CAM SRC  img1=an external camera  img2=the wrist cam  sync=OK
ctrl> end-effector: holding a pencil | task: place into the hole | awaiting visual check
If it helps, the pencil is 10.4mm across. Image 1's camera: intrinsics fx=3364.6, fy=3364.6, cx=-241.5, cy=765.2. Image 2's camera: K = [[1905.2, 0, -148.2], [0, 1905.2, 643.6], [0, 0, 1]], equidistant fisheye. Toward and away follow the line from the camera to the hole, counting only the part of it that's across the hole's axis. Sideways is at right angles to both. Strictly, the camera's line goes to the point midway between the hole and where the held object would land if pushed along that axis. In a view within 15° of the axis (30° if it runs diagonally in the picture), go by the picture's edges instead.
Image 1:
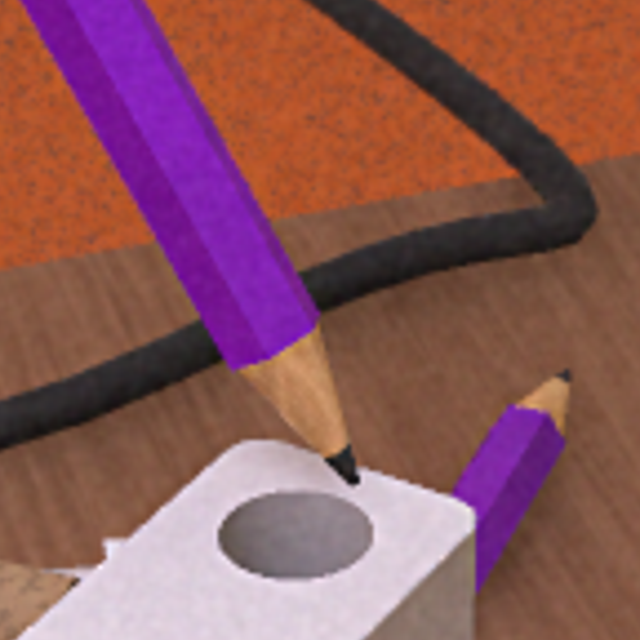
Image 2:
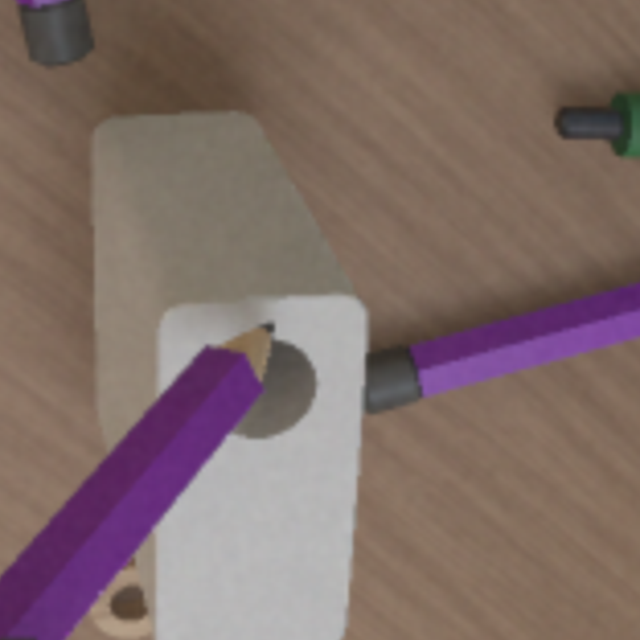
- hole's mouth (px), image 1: x=295, y=534
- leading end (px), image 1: x=355, y=484
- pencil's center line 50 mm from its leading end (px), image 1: x=104, y=38
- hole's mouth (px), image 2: x=262, y=389
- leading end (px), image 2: x=271, y=324
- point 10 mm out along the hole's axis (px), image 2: x=277, y=426
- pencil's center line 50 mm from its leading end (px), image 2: x=109, y=518
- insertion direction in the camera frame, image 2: [-0.01, -0.58, 0.82]
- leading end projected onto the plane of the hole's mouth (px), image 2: x=270, y=323
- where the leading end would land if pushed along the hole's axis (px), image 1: x=355, y=487

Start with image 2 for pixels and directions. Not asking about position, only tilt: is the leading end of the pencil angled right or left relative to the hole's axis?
right

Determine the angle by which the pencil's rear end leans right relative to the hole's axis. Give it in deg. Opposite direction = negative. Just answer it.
-30

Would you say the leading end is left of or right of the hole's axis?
right

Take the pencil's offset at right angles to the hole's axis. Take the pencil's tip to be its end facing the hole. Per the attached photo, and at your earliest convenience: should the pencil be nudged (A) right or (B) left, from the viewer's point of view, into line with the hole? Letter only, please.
B

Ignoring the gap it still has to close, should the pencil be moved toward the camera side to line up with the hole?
No

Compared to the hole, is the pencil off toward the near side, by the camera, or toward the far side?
Toward the near side, 8.5 mm.
